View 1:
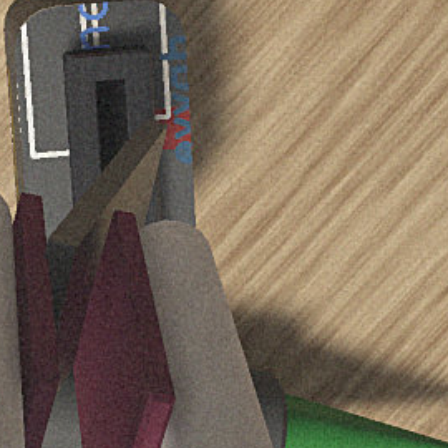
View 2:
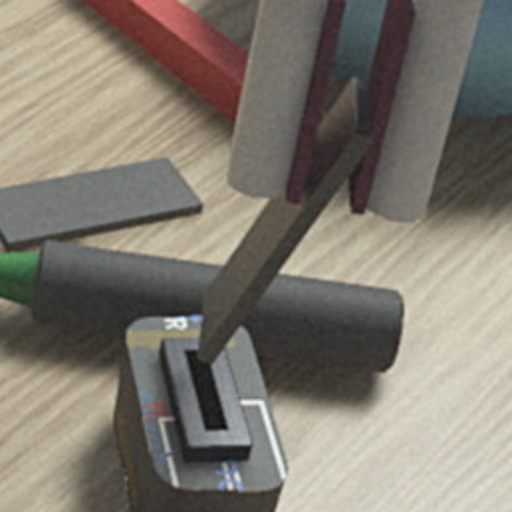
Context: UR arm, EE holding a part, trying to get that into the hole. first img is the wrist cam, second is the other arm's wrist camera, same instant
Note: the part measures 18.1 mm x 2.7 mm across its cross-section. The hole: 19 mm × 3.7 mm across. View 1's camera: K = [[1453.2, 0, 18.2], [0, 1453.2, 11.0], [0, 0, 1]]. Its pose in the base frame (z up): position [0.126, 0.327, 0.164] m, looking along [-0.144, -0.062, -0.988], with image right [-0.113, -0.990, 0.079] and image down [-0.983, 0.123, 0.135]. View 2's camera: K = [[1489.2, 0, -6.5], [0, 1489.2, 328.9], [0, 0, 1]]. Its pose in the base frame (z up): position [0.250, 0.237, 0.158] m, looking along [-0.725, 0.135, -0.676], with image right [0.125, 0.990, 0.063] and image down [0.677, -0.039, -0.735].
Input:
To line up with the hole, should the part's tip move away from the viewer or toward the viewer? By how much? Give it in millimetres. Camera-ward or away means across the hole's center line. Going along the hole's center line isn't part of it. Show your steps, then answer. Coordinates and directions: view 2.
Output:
View 2: tip at [207, 329], hole at [205, 388]
View 1: tip at [140, 191], hole at [115, 153]
Let g be the gap along the axis, d the offset away from view 2's camera, and s the offset to the right in view 2
s ≈ -1.8 mm
In view 2 it looks 9.5 mm out along the axis: 0.73 g + 0.69 d = 9.5
In view 1 it looks 0.2 mm across the axis (right is positive): -0.73 d - 0.68 s = 0.2
Solving: g = 11.7 mm, d = 1.4 mm
=> 1.4 mm toward
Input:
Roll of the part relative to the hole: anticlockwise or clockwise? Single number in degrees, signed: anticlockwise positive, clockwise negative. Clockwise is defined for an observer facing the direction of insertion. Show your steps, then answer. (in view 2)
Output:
Across its tip, its midline runs from [200, 325] to [214, 333]
Matched to the hole, that would run from [200, 327] to [214, 331]
So it's rolled about 16° clockwise
=> -16
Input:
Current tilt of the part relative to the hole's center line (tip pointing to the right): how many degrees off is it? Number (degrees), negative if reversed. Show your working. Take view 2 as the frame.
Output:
Tip at [207, 329]
30 mm back along its center line: [304, 191]
If it were straight, that would be at [239, 182]
The difference has a component of 66.1 px to the right
At about 6.72 px/mm, that's 66.1 / 6.72 = 9.8 mm
Its back end leans asin(9.8 / 30) = 19° that way, so its tip points to the left
=> -19
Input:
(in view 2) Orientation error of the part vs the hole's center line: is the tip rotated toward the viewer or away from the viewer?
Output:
Toward
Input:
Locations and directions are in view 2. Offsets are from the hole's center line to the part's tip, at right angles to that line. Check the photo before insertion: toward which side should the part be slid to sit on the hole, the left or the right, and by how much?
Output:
The right, 1.8 mm
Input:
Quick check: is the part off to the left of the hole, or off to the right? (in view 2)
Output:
It's off to the left.
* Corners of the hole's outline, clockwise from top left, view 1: [96, 81], [125, 79], [134, 224], [105, 226]
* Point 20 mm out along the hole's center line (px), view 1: [140, 194]
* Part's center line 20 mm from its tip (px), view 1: [104, 243]
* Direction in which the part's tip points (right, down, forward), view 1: [0.27, -0.16, 0.95]
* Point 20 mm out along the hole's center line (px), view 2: [225, 299]
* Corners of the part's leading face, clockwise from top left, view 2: [203, 295], [217, 302], [211, 365], [196, 358]
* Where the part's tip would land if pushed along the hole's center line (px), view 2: [196, 380]
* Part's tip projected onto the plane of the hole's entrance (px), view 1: [125, 167]
